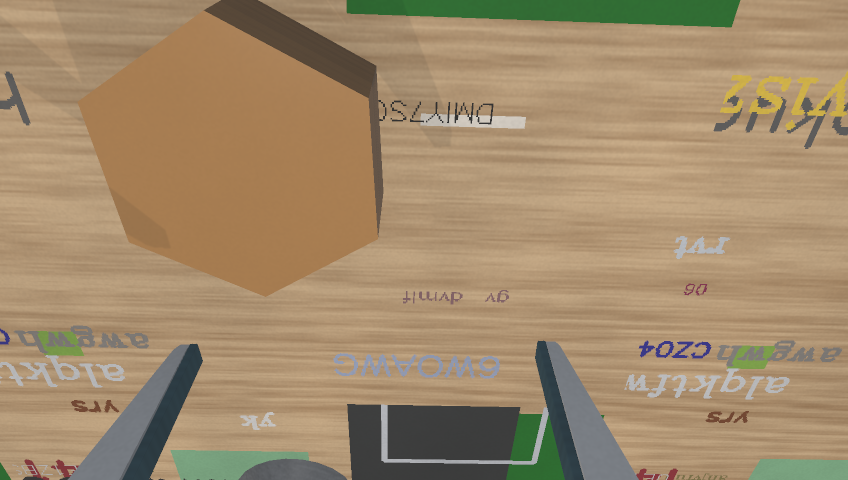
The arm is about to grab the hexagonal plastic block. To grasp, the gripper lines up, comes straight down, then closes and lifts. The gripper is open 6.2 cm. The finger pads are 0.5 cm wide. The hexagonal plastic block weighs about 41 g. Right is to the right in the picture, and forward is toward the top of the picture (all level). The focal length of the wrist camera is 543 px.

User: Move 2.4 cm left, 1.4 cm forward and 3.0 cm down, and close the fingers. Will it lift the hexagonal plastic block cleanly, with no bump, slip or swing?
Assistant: Yes
